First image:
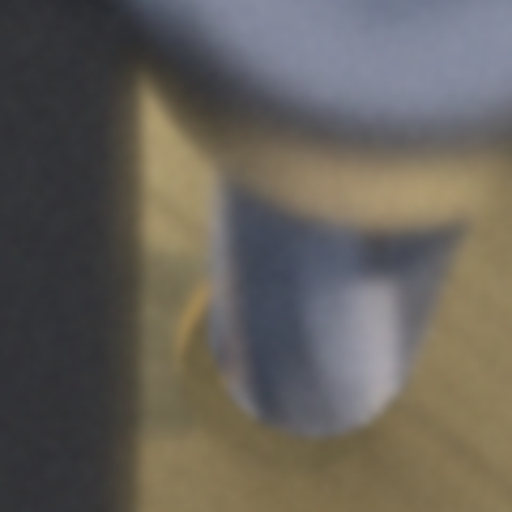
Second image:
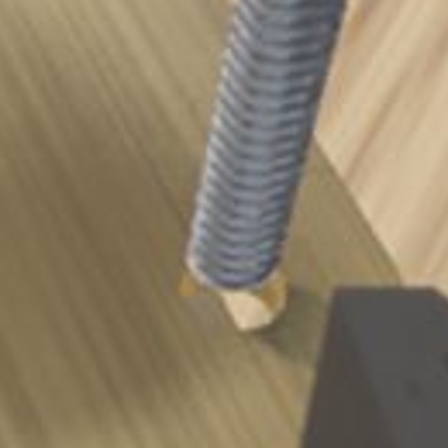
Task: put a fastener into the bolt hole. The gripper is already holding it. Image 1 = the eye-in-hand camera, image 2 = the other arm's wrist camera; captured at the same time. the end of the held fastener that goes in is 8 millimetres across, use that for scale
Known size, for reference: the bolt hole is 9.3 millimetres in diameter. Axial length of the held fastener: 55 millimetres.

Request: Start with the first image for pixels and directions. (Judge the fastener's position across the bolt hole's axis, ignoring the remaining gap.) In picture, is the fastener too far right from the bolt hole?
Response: Yes
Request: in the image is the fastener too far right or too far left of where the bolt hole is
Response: too far right
